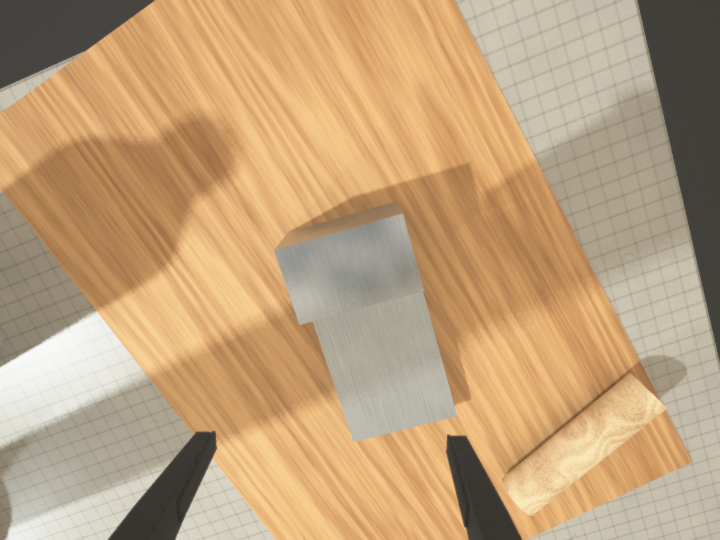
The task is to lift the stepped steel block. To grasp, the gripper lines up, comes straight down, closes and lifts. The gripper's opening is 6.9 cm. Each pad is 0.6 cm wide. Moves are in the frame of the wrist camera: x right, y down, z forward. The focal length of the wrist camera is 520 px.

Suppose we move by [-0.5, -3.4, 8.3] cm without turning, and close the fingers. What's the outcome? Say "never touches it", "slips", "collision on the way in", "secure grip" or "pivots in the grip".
slips

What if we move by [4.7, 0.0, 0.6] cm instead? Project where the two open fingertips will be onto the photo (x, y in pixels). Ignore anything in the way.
[373, 433] and [596, 436]

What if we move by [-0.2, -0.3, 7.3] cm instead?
[256, 380] and [413, 382]

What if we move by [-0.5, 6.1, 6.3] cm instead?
[245, 535] and [409, 538]

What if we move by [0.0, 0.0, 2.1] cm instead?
[233, 419] and [436, 422]

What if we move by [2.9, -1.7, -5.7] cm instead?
[284, 447] and [647, 452]
